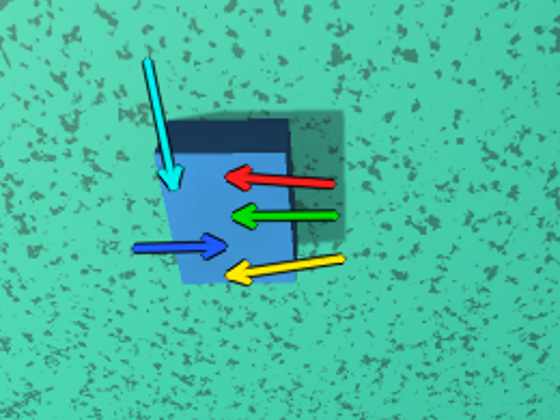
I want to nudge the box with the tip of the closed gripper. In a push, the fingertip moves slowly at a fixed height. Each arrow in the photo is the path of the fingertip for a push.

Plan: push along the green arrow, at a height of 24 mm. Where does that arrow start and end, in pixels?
From (334, 215) to (235, 216)

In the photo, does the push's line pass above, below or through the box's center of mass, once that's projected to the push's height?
Through it

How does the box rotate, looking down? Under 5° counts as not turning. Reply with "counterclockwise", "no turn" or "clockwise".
no turn
